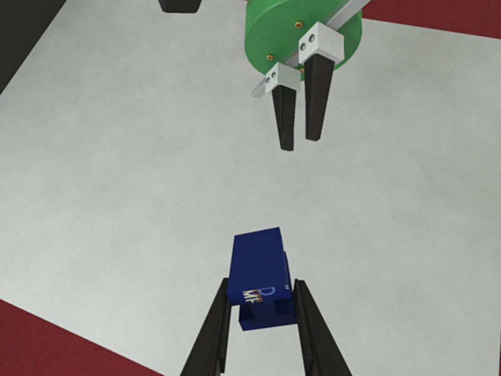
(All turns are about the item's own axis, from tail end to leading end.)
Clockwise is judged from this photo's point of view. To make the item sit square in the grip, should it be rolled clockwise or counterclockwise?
Clockwise
